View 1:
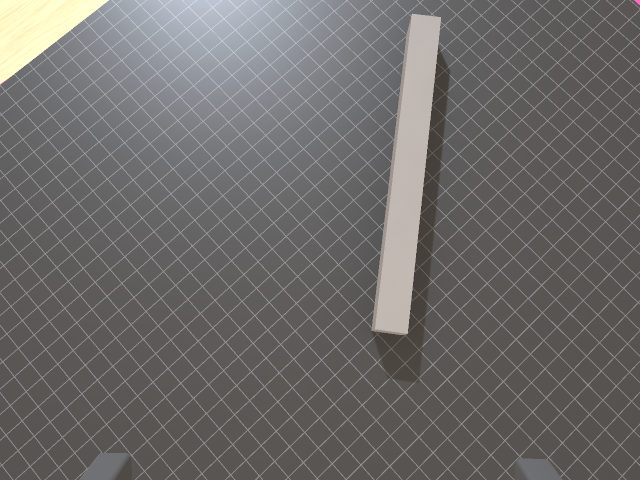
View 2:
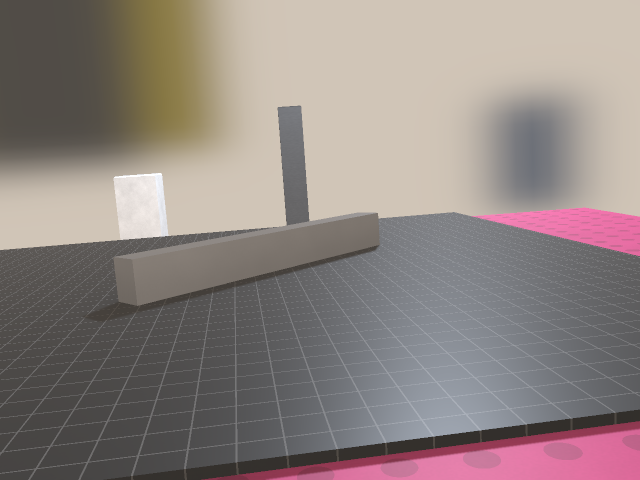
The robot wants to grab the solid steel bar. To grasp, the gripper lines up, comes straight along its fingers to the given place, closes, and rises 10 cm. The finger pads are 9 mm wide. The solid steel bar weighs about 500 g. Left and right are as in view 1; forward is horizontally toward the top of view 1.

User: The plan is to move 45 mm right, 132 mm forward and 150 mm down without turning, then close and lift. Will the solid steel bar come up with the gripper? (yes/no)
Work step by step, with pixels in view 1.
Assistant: Open fingertips: (317, 170) and (489, 172)
Their height above the table: 6 mm
Way in: clear.
The fingers overlap it by 18 mm from their tips.
Width at the pads: 18 mm
Once gripped, the pads press on it about 5° from head-on.
Weight: about 500 g
Center of mass: (407, 170)
The pads can hold that.
Answer: yes
